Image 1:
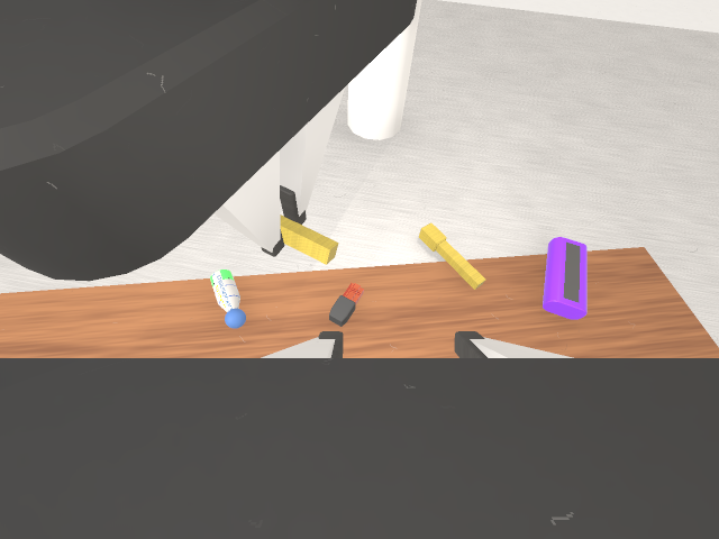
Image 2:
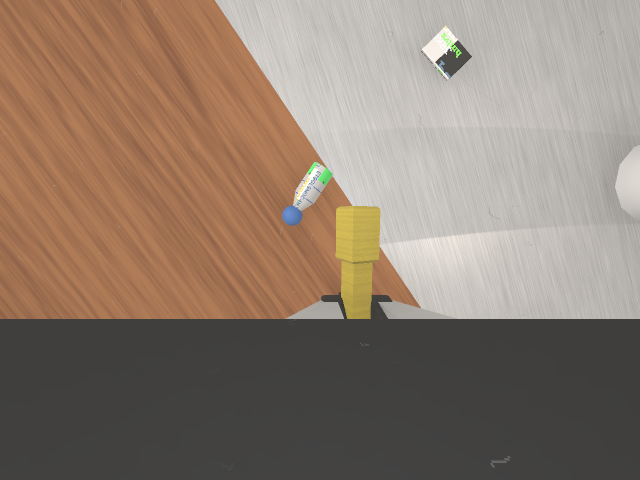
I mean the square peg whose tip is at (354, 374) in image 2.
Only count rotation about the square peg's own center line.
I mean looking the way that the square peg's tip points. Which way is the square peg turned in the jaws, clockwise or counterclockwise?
Counterclockwise

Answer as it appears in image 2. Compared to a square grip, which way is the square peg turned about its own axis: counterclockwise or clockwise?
Counterclockwise

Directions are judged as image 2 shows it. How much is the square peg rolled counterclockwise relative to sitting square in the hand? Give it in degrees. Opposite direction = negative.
26
